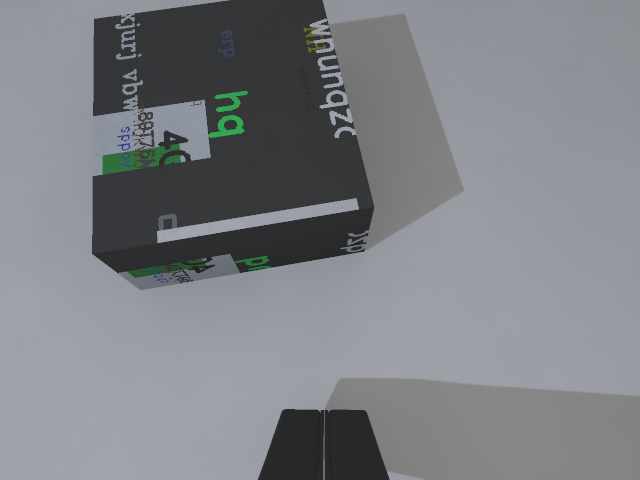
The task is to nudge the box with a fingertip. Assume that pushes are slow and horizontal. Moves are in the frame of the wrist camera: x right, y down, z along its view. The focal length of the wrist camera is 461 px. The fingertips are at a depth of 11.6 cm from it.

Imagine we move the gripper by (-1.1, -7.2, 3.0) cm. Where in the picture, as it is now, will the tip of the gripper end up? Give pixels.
(289, 170)

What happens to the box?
It slides, and turns counterclockwise by about 10° (seen from above).
